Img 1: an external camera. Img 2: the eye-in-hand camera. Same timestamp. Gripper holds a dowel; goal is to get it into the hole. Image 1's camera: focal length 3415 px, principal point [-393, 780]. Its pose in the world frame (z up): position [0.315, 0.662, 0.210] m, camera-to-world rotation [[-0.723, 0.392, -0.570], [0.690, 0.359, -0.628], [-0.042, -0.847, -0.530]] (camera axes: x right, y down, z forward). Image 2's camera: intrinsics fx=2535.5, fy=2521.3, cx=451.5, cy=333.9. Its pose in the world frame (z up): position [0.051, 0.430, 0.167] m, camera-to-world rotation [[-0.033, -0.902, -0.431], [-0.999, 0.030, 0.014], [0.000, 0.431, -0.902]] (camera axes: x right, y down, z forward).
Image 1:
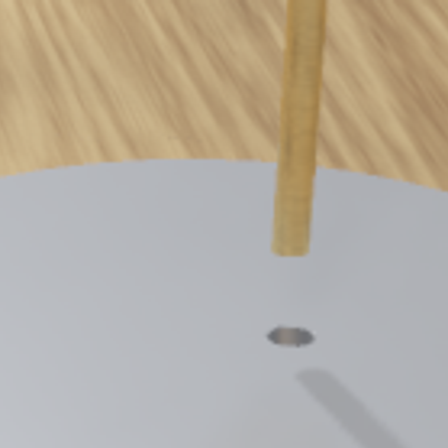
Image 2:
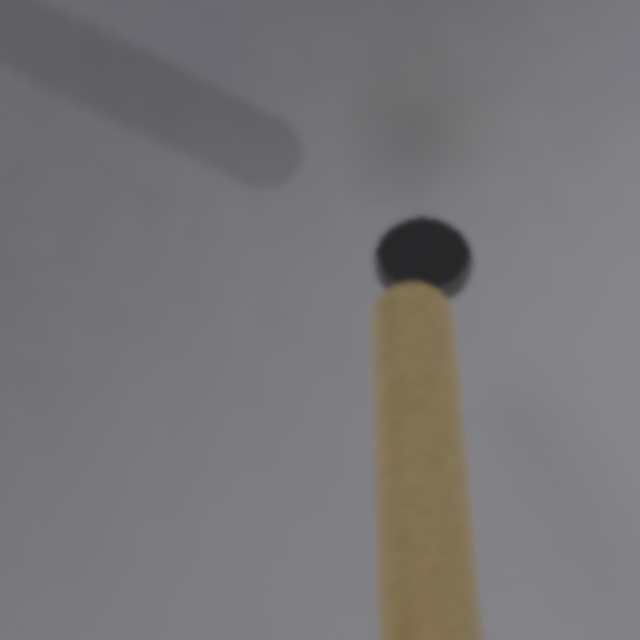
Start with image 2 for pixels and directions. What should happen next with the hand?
Swing the dowel's tail end 2° left and 3° toward the camera, pivoting on its tip. Move the dowel 0.5 mm right and 2.0 mm away from the camera. Then guide it straight in.
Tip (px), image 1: [290, 250]
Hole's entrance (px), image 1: [291, 336]
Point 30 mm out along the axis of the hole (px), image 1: [307, 105]
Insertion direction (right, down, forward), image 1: [0.04, 0.85, 0.53]
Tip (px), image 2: [412, 319]
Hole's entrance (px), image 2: [423, 263]
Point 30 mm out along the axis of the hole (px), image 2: [417, 510]
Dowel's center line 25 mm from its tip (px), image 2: [426, 573]
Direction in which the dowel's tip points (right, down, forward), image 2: [-0.04, -0.48, 0.88]
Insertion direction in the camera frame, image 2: [0.00, -0.43, 0.90]
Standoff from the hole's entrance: 12.2 mm
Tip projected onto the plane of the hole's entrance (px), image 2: [414, 232]
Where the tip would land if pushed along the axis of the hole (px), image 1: [283, 342]

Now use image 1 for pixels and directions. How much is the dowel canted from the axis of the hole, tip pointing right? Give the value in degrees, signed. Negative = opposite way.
0
